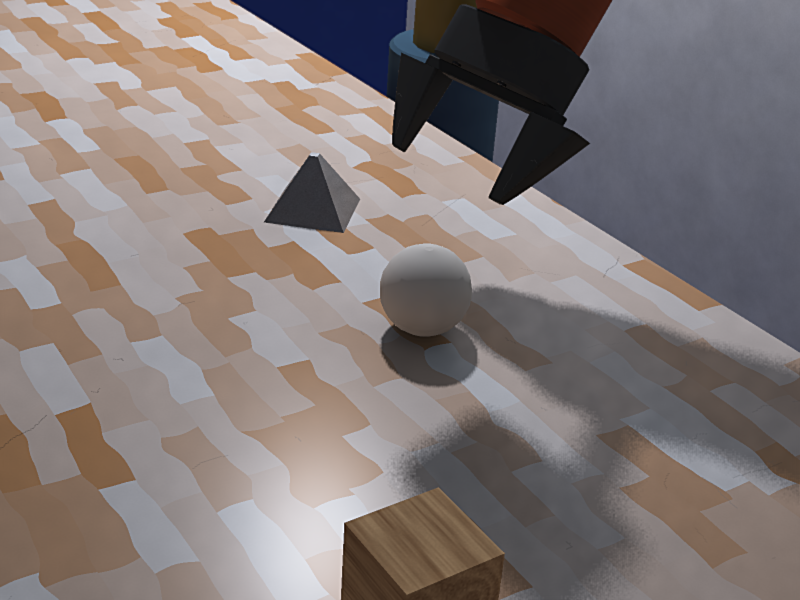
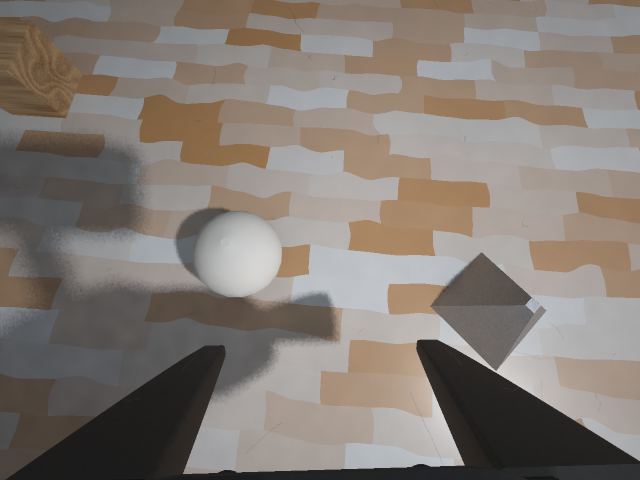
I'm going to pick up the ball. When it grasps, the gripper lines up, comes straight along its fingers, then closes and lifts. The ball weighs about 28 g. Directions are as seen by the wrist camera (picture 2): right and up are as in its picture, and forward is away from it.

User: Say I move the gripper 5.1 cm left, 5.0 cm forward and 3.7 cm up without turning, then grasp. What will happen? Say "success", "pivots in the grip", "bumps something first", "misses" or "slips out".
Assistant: success
